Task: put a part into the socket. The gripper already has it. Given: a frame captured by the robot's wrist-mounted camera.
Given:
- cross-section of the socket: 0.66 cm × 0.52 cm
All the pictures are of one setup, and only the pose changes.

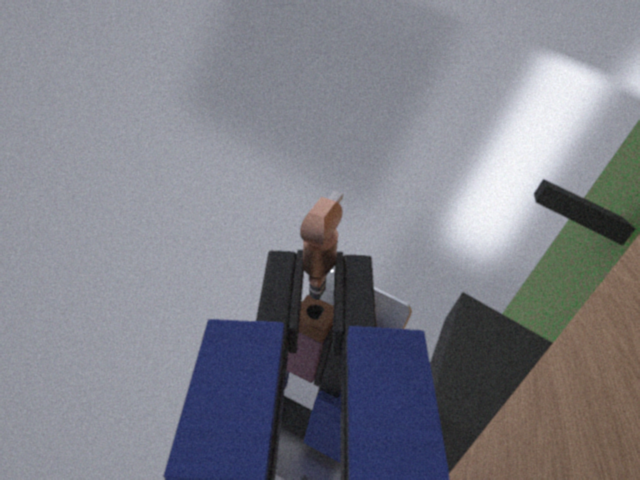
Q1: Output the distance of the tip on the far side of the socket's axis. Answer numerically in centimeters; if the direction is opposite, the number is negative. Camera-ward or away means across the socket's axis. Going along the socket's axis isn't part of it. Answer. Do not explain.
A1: -0.2

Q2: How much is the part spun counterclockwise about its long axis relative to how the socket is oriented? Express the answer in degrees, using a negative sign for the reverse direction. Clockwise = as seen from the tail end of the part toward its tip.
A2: 0.0

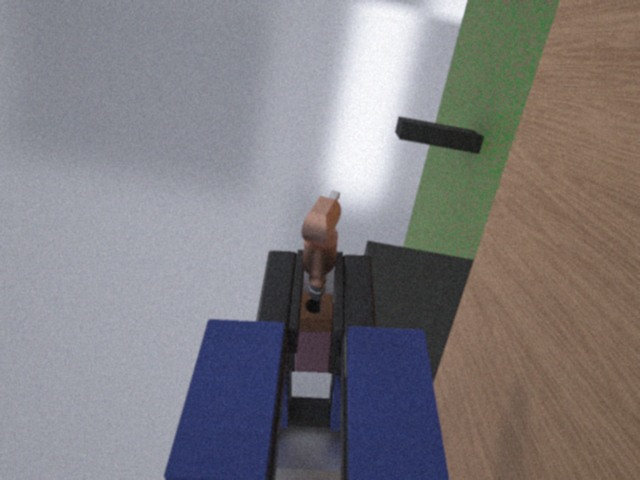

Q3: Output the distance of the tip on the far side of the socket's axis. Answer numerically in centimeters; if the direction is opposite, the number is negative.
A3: -0.4

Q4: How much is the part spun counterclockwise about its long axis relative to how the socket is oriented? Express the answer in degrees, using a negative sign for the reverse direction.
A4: -18.4

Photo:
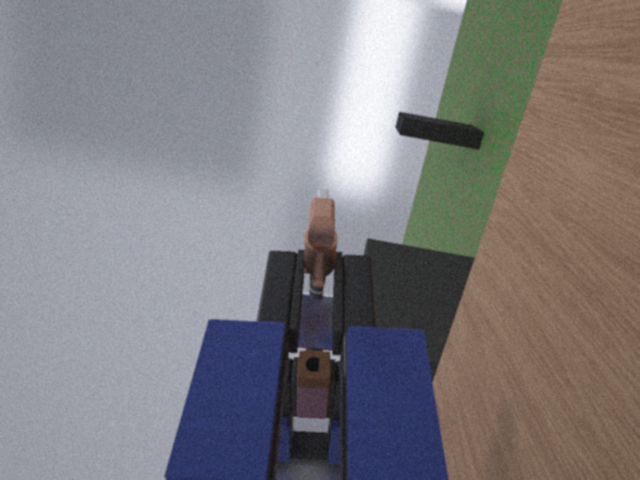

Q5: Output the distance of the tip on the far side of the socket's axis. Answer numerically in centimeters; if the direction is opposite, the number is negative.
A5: 0.0

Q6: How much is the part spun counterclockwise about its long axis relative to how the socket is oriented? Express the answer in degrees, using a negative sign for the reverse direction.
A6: 0.0

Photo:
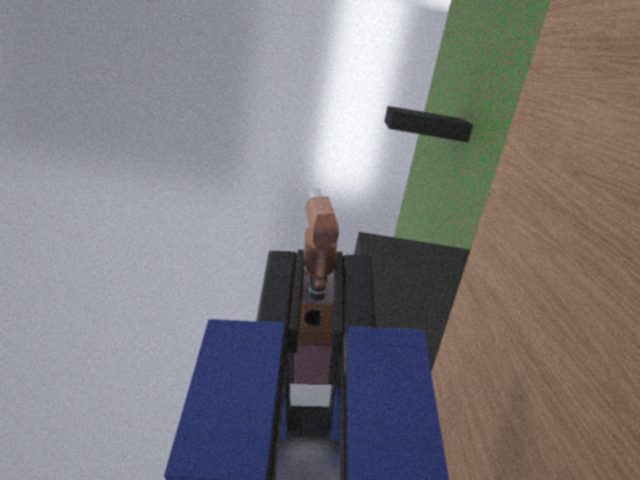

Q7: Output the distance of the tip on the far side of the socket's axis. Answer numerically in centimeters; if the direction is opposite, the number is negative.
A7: 0.3

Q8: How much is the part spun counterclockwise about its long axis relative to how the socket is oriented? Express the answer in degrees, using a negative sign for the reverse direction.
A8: 10.7

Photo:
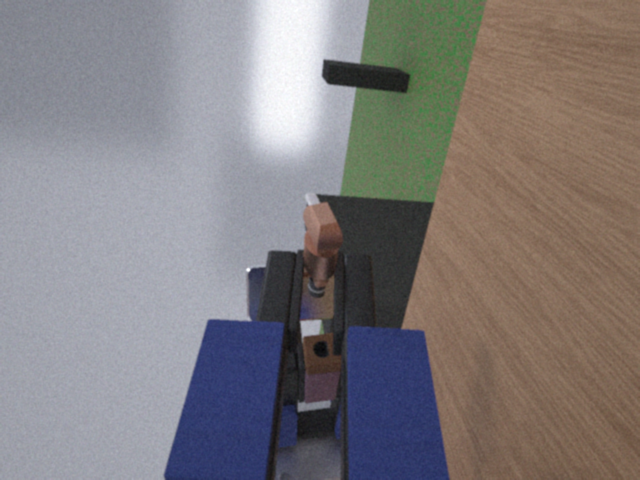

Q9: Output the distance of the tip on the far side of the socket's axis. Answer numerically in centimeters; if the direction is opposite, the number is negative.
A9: 0.7

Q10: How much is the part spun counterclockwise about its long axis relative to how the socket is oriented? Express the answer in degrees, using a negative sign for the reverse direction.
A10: 10.3

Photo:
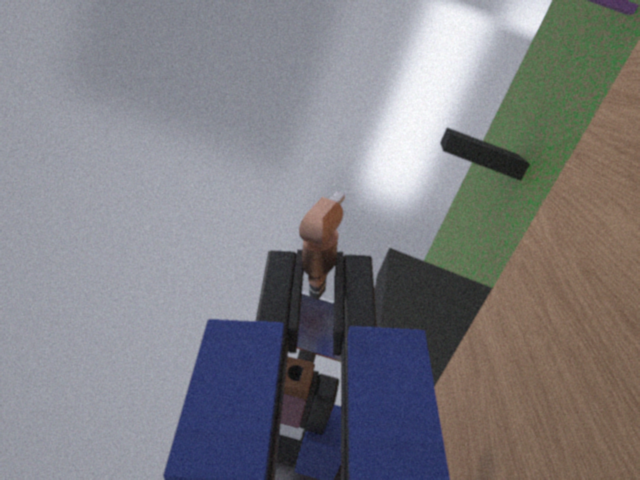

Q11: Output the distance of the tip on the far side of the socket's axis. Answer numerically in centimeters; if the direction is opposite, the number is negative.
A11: 0.5

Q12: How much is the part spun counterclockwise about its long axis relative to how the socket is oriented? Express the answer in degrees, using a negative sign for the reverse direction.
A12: -16.9

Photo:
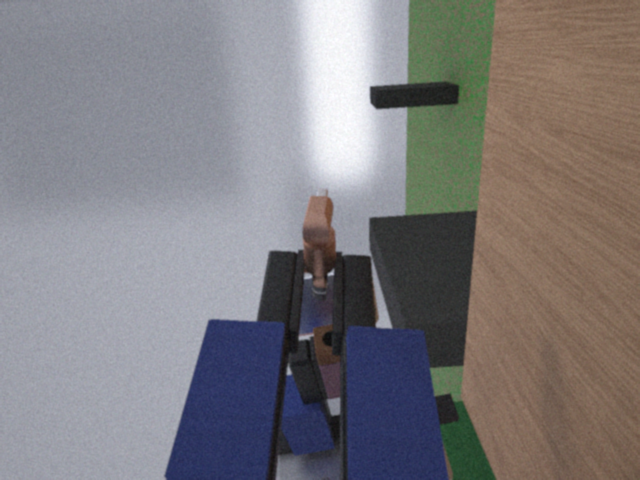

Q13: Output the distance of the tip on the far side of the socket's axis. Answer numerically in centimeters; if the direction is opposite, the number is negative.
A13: 0.1

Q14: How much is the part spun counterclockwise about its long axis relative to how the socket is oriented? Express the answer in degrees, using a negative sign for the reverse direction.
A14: -13.4

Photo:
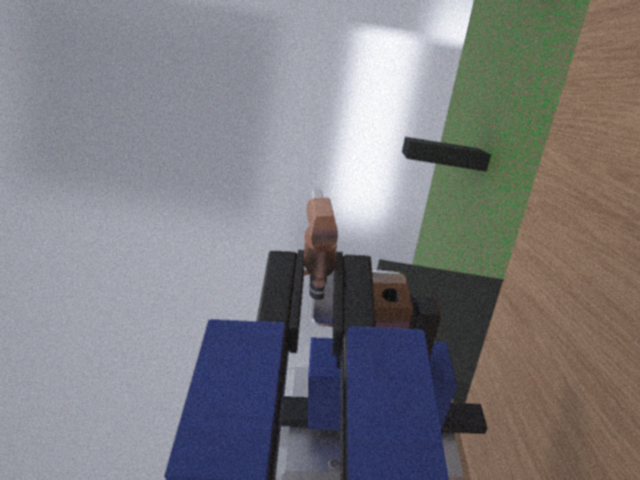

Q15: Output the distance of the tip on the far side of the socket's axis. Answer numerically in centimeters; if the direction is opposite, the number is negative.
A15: -0.7

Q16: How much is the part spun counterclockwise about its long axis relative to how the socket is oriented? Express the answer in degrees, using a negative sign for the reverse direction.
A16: 9.6
